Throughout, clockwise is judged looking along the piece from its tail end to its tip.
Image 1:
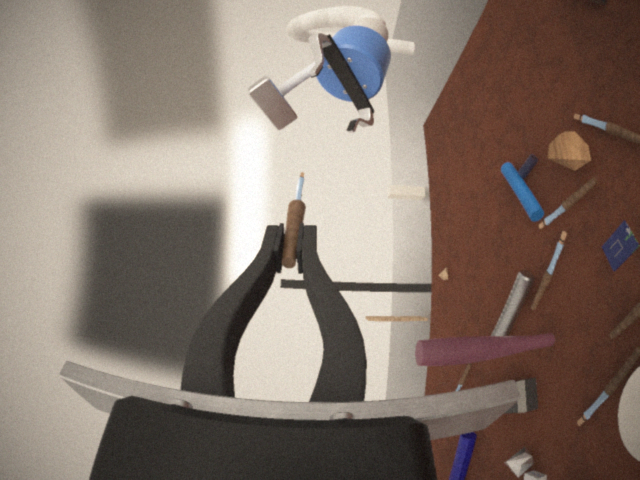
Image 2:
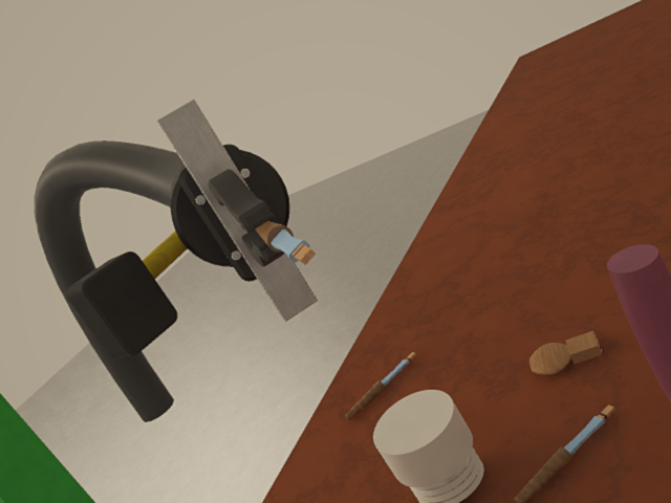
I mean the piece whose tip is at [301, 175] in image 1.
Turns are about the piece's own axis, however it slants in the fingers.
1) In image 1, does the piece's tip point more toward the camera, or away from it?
away

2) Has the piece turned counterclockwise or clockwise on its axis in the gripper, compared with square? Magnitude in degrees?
16 degrees clockwise

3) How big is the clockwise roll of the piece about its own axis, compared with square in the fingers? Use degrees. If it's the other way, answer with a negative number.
16
